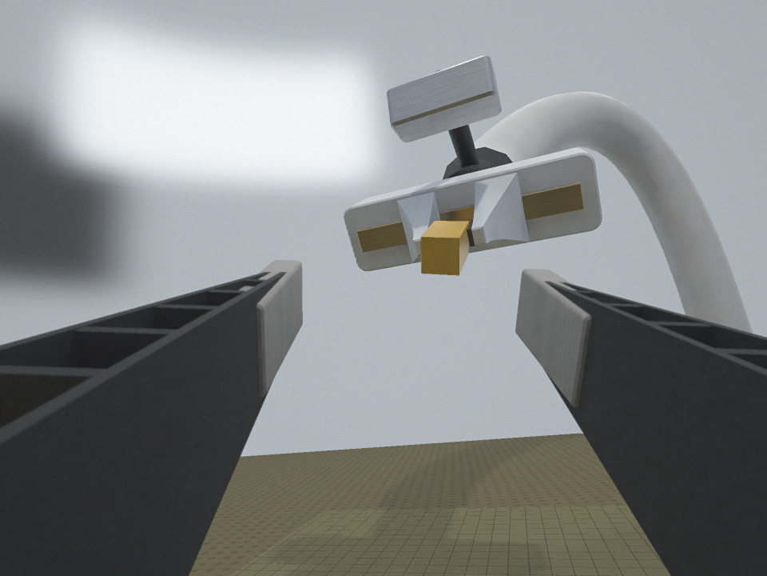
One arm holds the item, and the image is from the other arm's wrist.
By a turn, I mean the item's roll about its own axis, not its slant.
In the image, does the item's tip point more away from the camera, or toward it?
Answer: toward

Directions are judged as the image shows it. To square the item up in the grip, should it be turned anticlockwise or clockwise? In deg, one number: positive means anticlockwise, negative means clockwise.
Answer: 13
